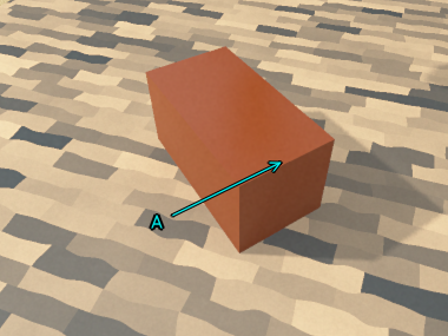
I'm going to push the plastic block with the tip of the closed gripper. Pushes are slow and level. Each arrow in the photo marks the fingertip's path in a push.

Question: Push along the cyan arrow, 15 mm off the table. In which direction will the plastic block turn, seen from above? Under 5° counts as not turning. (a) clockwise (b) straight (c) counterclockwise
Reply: c
